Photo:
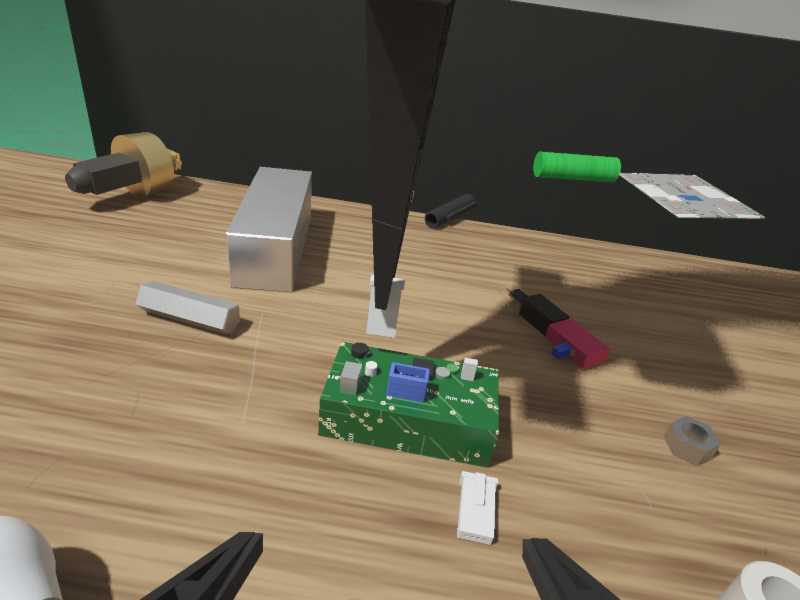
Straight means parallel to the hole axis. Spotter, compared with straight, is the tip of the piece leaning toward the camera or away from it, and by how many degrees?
Toward the camera, 7°
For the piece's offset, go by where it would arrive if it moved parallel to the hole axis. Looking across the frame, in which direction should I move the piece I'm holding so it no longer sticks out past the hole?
To the right.
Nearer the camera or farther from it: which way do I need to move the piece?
Nearer the camera.
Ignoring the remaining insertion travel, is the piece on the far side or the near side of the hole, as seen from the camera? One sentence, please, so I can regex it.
It is on the far side.
